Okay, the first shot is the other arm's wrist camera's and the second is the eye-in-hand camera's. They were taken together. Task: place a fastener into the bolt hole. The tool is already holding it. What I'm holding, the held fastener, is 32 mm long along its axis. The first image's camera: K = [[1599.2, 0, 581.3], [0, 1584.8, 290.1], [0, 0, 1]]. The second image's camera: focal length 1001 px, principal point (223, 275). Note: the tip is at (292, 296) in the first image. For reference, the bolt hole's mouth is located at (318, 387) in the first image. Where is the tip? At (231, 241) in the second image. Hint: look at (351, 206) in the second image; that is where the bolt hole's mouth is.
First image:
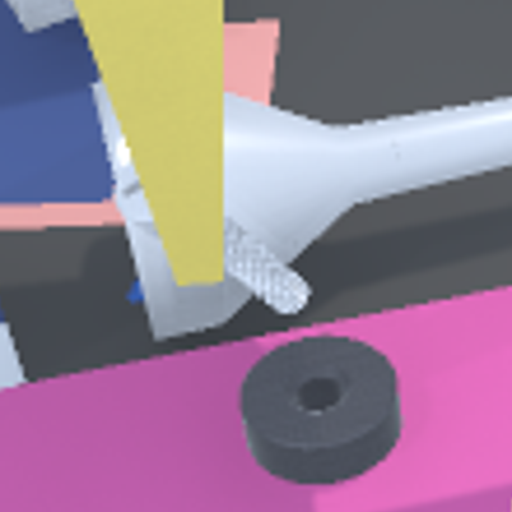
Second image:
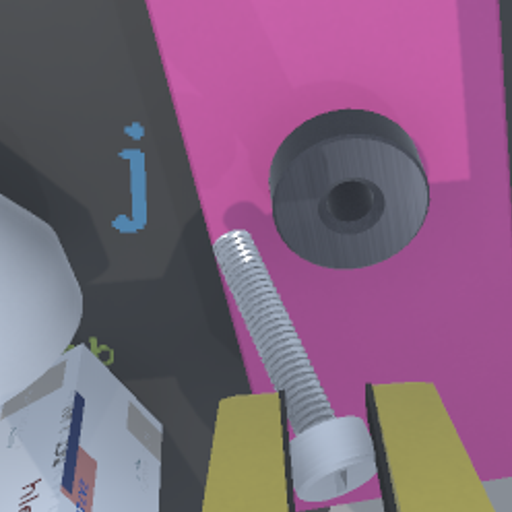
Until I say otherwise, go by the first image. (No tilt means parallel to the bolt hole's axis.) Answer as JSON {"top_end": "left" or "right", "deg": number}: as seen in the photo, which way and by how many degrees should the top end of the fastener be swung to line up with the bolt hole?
{"top_end": "right", "deg": 24}

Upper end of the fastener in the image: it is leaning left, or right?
left

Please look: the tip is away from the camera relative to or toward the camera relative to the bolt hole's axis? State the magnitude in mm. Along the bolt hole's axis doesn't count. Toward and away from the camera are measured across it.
14.7 mm away

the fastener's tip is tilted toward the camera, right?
no

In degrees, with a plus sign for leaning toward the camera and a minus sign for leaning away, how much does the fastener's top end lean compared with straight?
+18°

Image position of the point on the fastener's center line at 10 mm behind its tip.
(252, 264)

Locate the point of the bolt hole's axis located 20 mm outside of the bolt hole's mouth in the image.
(299, 263)

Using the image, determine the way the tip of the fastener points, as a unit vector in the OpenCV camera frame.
[0.32, 0.40, 0.86]

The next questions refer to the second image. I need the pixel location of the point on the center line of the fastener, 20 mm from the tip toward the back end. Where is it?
(296, 383)

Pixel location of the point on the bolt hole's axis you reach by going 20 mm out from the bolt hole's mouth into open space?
(375, 307)

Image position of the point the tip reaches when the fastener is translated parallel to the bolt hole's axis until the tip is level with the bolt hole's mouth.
(230, 233)

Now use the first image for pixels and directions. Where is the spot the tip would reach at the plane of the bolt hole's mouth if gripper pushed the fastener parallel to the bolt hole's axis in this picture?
(293, 307)

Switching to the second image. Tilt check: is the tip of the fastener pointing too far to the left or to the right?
left

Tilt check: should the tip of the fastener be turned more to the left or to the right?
right

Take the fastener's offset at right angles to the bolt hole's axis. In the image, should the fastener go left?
No

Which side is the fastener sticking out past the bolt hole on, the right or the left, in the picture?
left
